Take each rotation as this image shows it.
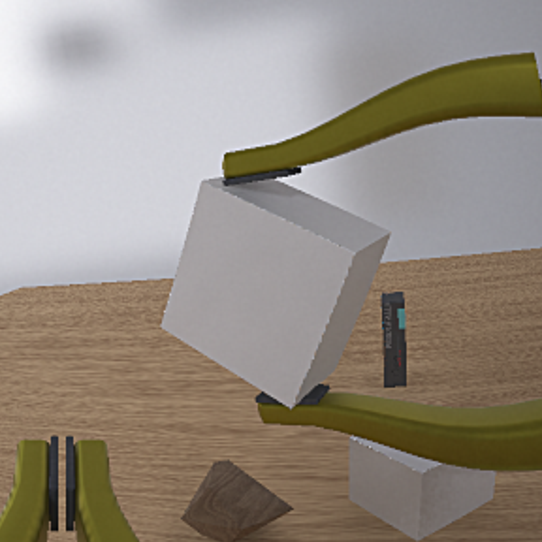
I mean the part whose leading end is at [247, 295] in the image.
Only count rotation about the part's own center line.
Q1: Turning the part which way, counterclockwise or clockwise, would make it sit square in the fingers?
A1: Counterclockwise

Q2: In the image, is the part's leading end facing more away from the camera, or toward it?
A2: Toward

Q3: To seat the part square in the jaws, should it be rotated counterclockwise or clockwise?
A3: Counterclockwise
